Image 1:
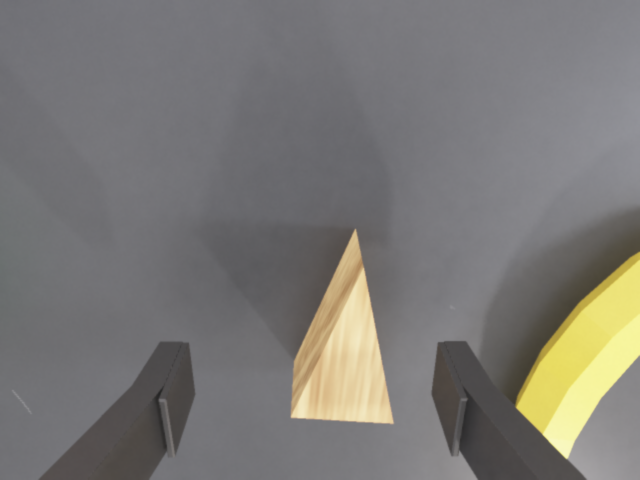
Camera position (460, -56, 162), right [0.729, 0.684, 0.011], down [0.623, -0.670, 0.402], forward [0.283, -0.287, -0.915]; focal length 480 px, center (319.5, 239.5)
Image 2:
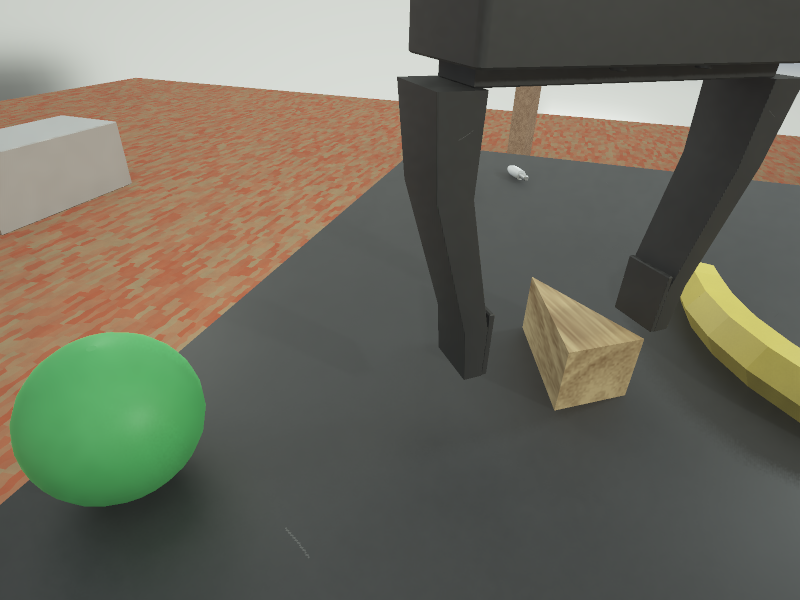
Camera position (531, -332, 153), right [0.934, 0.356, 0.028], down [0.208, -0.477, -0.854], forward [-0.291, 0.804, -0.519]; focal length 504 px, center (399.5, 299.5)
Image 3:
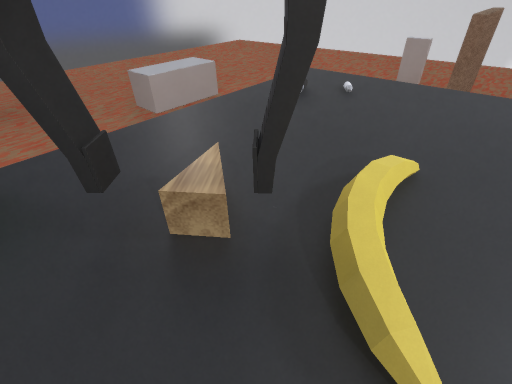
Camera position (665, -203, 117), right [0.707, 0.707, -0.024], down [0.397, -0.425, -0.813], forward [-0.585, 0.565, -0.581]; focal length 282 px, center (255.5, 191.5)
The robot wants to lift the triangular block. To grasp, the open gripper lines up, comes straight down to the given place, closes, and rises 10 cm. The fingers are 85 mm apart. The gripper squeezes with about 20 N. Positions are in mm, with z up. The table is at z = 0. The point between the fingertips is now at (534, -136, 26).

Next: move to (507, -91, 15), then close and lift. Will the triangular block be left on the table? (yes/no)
no

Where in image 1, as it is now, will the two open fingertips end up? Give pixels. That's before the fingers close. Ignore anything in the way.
(218, 220) and (476, 221)
